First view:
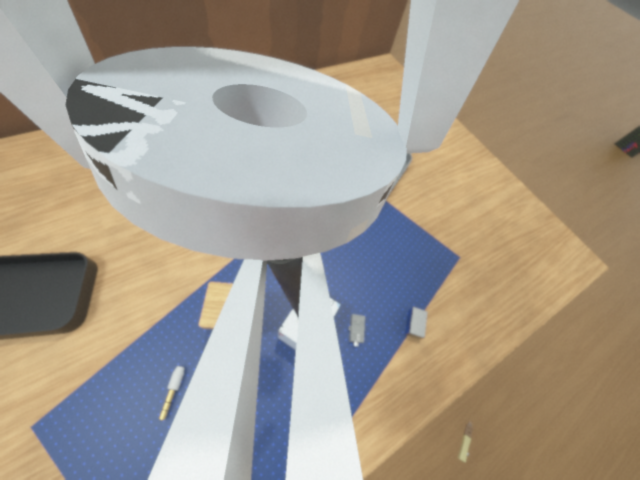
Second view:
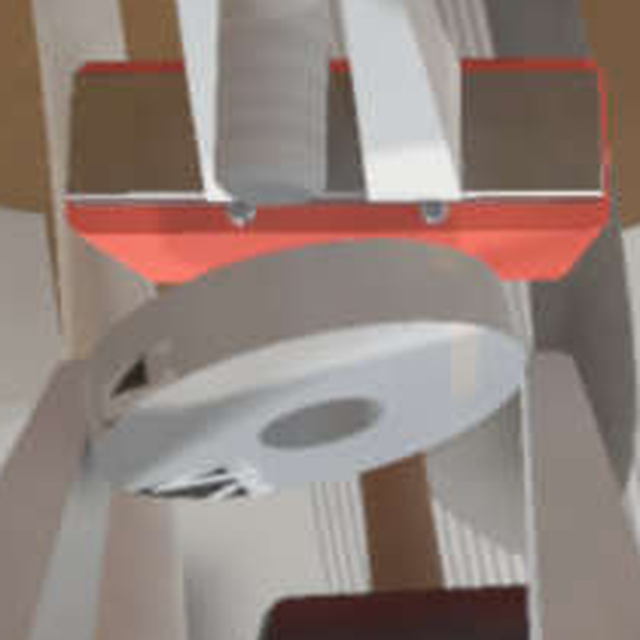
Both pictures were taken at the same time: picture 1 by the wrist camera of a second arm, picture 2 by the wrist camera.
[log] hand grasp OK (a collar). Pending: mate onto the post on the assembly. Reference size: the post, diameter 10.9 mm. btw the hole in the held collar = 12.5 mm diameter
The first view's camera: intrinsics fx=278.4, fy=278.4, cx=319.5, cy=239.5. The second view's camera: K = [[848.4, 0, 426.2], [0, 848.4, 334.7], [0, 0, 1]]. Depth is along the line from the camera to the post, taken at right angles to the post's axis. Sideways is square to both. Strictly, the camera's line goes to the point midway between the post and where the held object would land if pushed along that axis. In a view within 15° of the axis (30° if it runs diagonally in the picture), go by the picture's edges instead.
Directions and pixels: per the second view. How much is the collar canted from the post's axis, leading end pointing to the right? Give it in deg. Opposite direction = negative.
-12

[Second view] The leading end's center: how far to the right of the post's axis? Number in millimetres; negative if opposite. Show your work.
Leading end at (305, 351), post at (270, 194)
Gap along the axis ≈ 15.1 mm
Pushed straight on, it lands at (307, 204)
Its miss has a component of 37.2 px to the right
Scale that way ≈ 10.16 px/mm
Offset = 37.2 / 10.16 = 3.7 mm
Answer: 3.7

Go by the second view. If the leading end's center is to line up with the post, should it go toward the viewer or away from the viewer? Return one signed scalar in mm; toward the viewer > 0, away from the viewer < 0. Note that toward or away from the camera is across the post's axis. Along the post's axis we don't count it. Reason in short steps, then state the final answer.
The second view: leading end at (305, 351), post at (270, 194)
The first view: leading end at (258, 155), post at (262, 195)
Let g be the gap along the axis, d the offset away from the second view's camera, and s the offset to the right in the second view
s ≈ 3.7 mm
In the second view it looks 15.2 mm out along the axis: 0.96 g + 0.29 d - 0.01 s = 15.2
In the first view it looks 6.0 mm out along the axis: 0.62 g - 0.66 d - 0.42 s = 6.0
Solving: g = 15.1 mm, d = 2.7 mm
Answer: 2.7

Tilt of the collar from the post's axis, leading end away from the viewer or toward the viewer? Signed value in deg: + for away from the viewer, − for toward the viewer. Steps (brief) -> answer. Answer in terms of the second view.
If it were straight, the collar would be seen about 84° from end-on
It's seen about 66° from end-on
Its tail end leans 84 - 66 = 18° toward the viewer, so its leading end points away from the viewer
Answer: 18
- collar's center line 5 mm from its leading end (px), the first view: (260, 124)
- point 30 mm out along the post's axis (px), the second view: (264, 506)
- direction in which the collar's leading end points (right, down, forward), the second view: [-0.27, -0.88, 0.38]
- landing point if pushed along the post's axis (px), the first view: (276, 209)

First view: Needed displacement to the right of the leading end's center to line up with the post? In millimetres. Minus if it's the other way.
-1.6

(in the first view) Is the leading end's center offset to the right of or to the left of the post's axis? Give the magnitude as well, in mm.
1.6 mm right

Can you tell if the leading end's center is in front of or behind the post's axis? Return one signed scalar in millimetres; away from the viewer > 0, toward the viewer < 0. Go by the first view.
-4.4

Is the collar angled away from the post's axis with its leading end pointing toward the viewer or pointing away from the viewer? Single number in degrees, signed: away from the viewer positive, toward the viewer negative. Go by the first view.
-9

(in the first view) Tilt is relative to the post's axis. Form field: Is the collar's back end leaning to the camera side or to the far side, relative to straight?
The back end leans 9° to the far side.
